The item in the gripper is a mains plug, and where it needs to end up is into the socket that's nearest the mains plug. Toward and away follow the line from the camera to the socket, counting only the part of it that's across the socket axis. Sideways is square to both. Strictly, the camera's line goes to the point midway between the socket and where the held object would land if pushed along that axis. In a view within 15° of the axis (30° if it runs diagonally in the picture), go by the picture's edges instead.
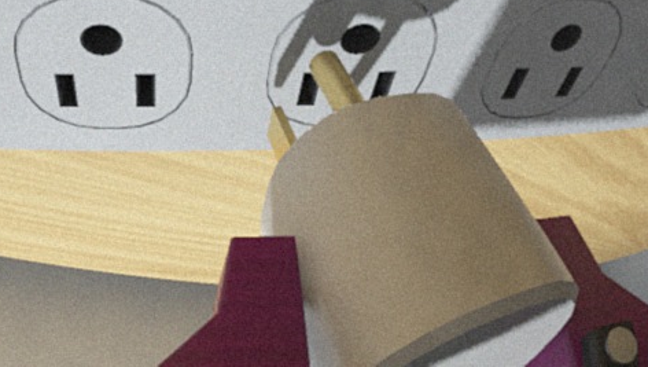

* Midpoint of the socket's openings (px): (352,66)
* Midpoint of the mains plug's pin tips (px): (315,90)
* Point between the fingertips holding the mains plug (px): (404,253)
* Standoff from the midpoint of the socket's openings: 0.29 cm
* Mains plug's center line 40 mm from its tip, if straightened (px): (363,335)
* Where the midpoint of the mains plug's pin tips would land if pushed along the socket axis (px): (312,77)
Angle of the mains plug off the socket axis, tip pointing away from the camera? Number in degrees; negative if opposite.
+2
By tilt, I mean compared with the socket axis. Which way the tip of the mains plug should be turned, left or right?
It should be turned to the right.
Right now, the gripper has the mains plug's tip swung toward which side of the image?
Left
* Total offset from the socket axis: 0.66 cm
